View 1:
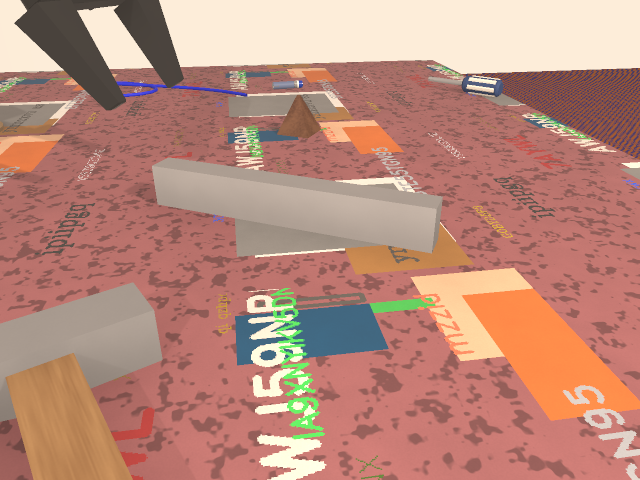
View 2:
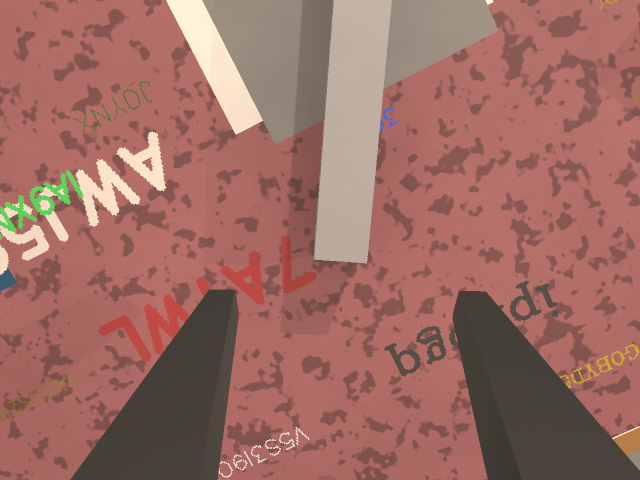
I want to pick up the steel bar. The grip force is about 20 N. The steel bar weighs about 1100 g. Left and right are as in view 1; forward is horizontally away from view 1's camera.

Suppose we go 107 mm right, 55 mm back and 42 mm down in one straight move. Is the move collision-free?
Yes
